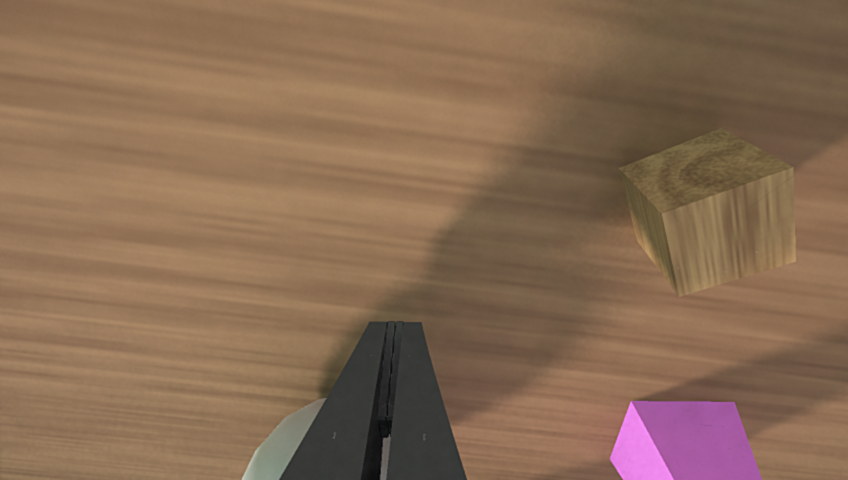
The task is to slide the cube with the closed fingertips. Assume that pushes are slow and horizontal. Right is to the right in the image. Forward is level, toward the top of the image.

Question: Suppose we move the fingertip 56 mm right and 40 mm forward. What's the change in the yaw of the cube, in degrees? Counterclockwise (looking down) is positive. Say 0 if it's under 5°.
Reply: -24
